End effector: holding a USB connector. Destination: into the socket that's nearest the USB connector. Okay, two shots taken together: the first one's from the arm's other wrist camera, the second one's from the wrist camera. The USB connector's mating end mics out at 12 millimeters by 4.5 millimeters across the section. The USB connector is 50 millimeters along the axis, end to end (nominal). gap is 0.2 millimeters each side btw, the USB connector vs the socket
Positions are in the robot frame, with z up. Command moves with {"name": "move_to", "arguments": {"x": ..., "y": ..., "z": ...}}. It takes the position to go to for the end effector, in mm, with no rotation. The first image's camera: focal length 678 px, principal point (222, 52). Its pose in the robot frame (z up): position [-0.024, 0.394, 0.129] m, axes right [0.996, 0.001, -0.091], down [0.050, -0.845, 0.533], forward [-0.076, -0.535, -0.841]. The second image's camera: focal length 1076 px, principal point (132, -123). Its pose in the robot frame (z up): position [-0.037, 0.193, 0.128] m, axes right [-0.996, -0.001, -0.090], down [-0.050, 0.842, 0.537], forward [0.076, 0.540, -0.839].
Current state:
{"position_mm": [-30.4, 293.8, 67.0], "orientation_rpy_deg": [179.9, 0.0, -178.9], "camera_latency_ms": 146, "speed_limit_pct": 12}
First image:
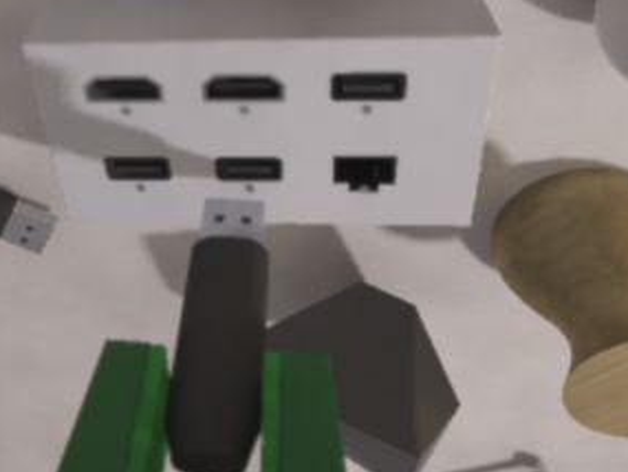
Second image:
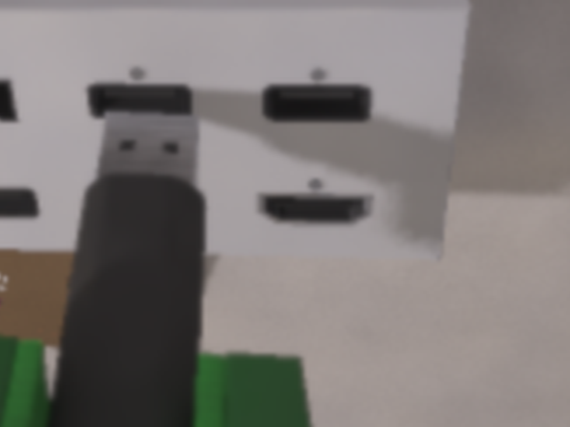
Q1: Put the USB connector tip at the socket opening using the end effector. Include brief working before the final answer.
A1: Now at [-30.4, 293.8, 67.0]
Move by [2.3, 3.4, -7.5]
x: -30.4 + 2.3 = -28.1
y: 293.8 + 3.4 = 297.2
z: 67.0 - 7.5 = 59.5
So: {"name": "move_to", "arguments": {"x": -28.1, "y": 297.2, "z": 59.5}}

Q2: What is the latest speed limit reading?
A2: 12%
